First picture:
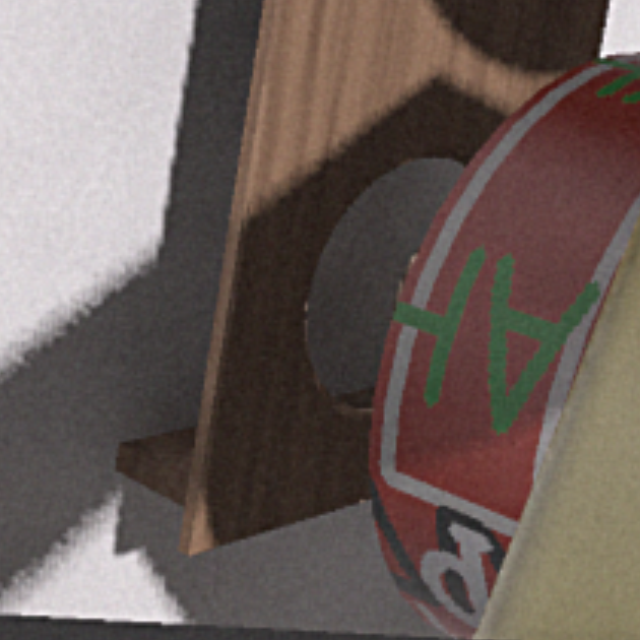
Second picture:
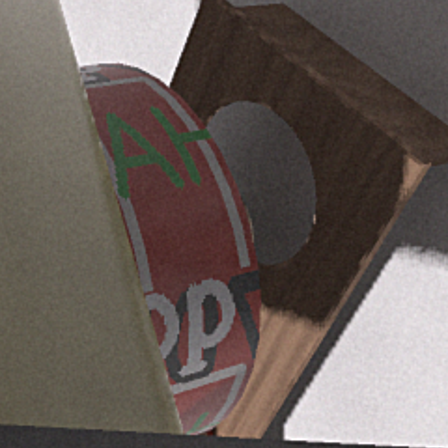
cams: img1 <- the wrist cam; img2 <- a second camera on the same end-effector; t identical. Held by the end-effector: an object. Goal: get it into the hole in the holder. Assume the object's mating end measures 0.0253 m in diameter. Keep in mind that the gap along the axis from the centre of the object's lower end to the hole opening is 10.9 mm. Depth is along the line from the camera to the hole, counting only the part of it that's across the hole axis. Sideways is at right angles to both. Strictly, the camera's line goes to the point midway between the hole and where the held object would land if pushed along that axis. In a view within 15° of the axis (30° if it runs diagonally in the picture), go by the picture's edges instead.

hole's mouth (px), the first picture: [418, 287]
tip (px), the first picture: [459, 300]
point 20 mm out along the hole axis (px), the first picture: [558, 340]
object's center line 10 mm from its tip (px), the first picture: [535, 325]
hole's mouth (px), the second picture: [245, 183]
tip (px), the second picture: [212, 225]
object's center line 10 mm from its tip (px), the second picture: [164, 236]
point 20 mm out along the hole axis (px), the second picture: [154, 202]
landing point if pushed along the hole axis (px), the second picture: [261, 215]
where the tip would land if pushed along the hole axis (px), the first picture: [383, 271]
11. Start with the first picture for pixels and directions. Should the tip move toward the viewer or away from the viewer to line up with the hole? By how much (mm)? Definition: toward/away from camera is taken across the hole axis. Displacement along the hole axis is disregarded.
6.0 mm away
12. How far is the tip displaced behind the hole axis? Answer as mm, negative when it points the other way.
-6.0
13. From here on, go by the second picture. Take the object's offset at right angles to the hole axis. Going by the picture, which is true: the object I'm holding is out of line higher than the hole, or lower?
lower
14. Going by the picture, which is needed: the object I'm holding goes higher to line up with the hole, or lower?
higher
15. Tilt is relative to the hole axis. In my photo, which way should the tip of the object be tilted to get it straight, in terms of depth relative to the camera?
Away from the camera
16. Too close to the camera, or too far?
Too close.
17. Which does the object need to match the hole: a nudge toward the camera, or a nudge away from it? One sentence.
It needs a nudge away from the camera.
